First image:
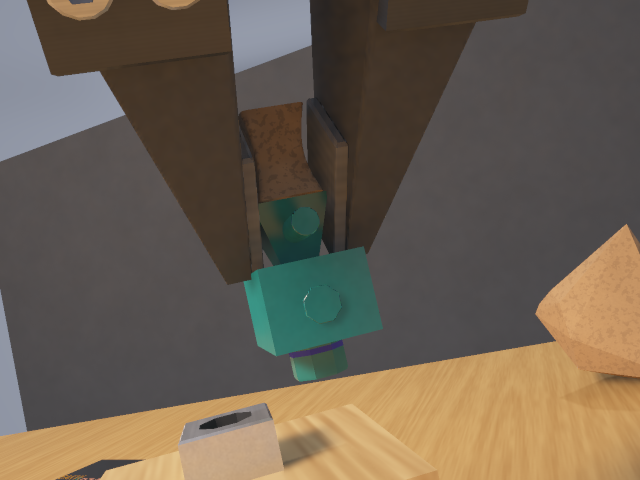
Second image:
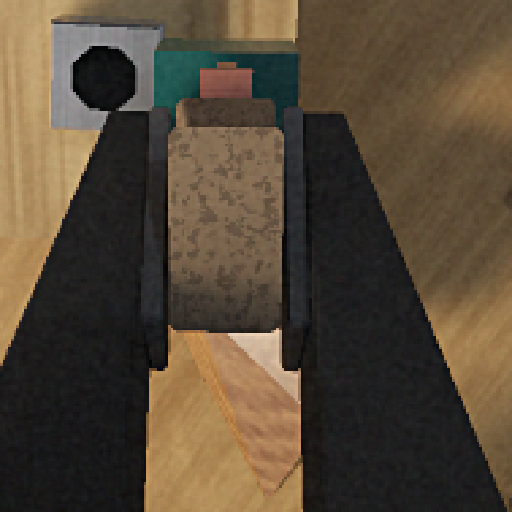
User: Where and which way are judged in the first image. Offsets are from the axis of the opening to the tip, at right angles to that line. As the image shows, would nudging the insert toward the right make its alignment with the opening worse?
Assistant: Yes
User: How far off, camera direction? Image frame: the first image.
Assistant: 4.5 mm too close to the camera.
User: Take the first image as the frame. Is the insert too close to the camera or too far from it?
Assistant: Too close
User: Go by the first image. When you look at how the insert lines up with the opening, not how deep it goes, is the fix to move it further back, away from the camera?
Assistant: Yes
